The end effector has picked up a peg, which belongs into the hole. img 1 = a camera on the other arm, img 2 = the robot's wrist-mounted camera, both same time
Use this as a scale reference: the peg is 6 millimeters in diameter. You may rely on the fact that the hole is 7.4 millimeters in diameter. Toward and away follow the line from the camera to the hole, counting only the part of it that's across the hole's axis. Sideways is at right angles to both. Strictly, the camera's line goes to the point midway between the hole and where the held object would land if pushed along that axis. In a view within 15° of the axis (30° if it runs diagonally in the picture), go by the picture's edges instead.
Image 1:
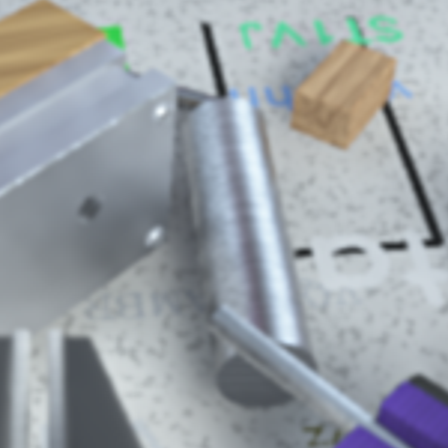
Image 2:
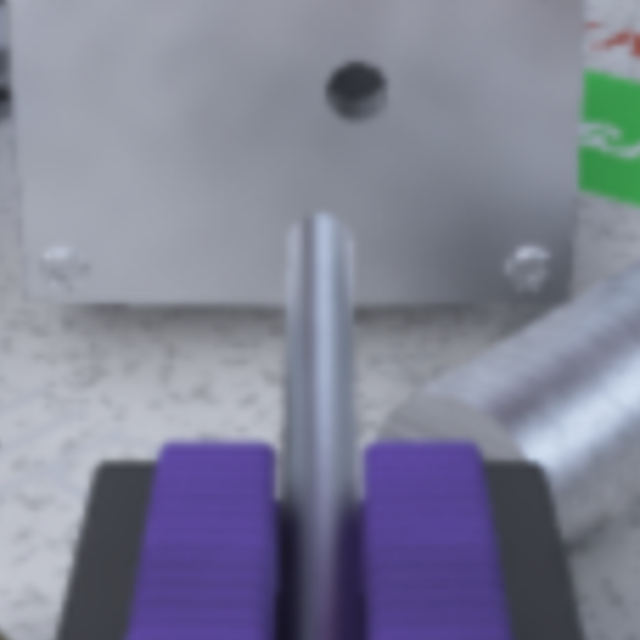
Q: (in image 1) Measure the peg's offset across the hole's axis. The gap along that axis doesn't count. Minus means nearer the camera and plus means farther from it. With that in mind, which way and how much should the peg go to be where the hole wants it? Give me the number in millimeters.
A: +2.0 mm
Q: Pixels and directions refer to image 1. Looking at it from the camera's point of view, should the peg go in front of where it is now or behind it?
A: behind
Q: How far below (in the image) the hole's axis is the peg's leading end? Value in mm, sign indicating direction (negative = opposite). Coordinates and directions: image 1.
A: 4.0
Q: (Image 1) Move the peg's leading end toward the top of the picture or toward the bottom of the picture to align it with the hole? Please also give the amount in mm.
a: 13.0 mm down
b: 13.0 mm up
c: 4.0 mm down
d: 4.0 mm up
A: d
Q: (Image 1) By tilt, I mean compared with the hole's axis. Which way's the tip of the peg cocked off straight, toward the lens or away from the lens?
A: Toward
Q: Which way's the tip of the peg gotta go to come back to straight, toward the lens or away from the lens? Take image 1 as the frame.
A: Away
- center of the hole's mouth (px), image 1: (90, 207)
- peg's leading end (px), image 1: (217, 317)
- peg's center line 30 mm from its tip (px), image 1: (331, 405)
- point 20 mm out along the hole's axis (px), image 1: (157, 253)
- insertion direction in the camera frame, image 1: [-0.68, -0.37, 0.63]
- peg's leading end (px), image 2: (320, 242)
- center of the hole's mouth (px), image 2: (357, 91)
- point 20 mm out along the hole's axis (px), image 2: (361, 153)
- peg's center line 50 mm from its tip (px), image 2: (319, 612)
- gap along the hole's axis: 40.5 mm
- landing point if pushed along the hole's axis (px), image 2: (320, 98)
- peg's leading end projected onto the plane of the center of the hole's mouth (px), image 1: (75, 220)
